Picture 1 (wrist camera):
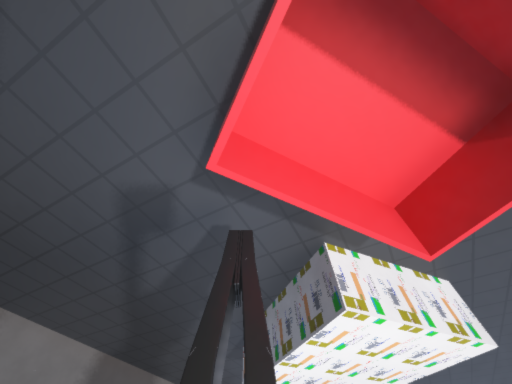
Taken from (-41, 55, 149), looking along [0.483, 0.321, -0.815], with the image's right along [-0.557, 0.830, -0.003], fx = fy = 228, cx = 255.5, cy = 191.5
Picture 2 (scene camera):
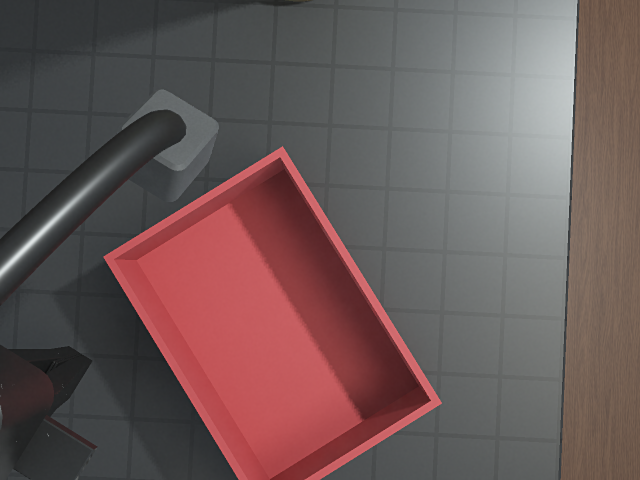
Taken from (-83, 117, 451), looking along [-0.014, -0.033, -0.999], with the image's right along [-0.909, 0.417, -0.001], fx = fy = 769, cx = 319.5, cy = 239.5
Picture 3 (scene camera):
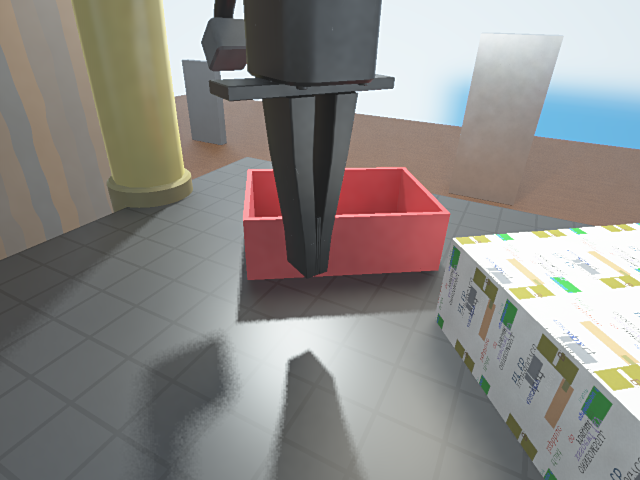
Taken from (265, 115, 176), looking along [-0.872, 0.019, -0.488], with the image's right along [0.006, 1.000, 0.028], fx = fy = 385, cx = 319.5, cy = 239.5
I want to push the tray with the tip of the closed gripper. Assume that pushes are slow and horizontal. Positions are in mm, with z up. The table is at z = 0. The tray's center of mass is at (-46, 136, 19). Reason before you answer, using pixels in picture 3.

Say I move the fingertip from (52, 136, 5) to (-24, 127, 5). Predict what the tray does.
Center of mass: (335, 223)
Path: (341, 304) to (325, 249)
Looking along the push, its line passes 12 mm left of the center of mass.
Pushing on the left turns it clockwise.
Answer: It slides, and turns clockwise by about 5° (seen from above).
